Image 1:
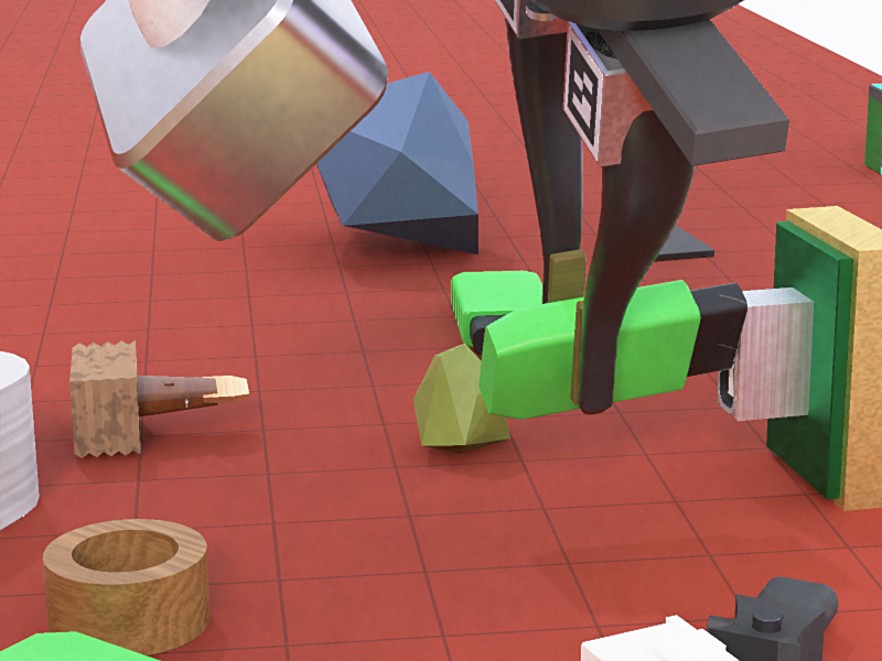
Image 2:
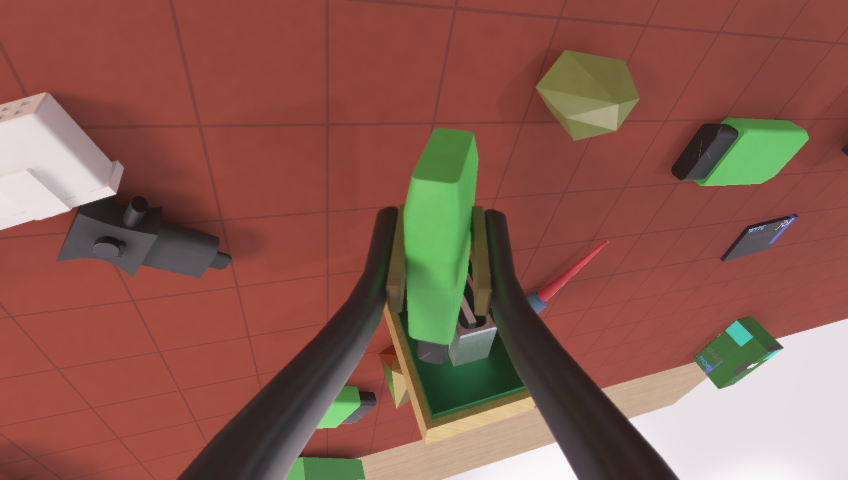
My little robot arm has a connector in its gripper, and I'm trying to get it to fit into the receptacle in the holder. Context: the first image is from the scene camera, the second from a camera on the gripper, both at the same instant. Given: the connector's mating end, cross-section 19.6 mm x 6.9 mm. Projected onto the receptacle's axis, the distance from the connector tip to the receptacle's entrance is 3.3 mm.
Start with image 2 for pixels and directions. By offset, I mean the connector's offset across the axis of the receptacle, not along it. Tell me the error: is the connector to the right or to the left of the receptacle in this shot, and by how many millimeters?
To the left, 4.4 millimeters
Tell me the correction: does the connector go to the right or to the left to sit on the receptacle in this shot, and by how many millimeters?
To the right, 4.4 millimeters
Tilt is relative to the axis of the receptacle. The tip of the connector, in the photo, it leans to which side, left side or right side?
right
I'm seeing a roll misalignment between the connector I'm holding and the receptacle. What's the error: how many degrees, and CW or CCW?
32° CW
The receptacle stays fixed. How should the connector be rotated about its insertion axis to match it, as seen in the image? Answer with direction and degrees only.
counterclockwise 32 degrees
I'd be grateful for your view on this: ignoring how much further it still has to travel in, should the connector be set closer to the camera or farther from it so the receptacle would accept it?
farther
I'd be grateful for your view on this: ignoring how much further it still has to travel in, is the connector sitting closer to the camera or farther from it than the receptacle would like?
closer
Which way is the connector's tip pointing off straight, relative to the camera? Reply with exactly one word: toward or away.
toward
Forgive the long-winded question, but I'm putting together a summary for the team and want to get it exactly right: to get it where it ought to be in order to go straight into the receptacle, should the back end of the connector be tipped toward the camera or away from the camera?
Toward
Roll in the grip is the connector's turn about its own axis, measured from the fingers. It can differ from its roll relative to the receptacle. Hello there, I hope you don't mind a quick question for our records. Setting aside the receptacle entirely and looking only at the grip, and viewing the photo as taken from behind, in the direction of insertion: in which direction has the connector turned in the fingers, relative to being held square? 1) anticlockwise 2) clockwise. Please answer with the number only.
2
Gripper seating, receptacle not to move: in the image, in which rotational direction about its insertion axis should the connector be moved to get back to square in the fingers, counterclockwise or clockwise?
Counterclockwise
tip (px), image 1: [733, 326]
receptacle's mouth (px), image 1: [727, 356]
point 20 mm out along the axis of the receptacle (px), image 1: [629, 365]
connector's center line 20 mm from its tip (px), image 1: [633, 344]
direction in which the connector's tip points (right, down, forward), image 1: [0.96, -0.17, 0.22]
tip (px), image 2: [439, 329]
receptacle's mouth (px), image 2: [462, 297]
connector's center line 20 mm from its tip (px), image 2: [441, 271]
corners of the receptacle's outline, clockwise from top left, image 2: [437, 272], [461, 267], [489, 324], [463, 331]
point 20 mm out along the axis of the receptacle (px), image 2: [472, 246]
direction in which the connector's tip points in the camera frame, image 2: [0.00, 0.75, 0.66]
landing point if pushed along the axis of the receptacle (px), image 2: [438, 336]
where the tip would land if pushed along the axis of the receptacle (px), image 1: [750, 324]
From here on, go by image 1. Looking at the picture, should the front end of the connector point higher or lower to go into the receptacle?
lower
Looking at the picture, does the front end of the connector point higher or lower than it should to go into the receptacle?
higher
